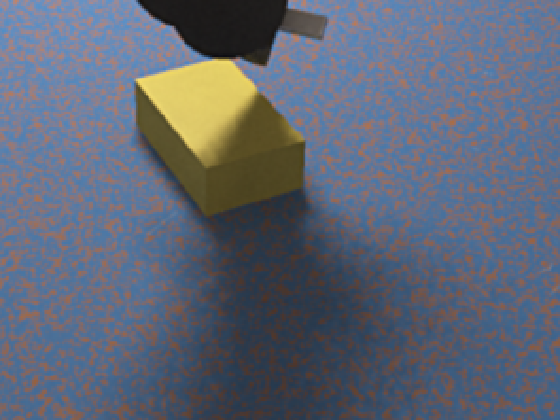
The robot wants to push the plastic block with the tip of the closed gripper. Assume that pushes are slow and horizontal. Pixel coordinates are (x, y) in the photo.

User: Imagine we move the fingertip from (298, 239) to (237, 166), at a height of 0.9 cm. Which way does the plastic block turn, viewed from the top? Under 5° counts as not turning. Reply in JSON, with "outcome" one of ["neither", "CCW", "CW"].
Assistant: {"outcome": "neither"}
